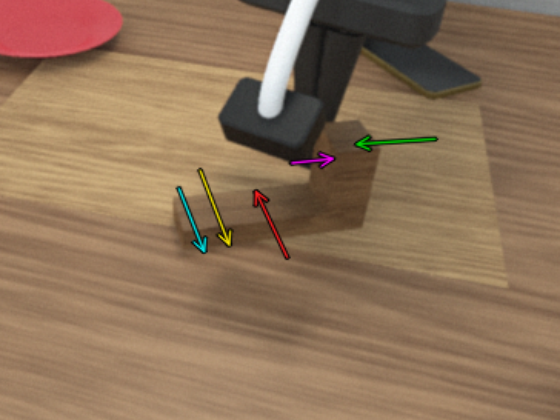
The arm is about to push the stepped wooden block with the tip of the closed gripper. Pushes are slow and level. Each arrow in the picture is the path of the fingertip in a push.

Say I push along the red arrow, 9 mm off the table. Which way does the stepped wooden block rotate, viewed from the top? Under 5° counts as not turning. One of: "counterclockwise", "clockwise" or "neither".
clockwise
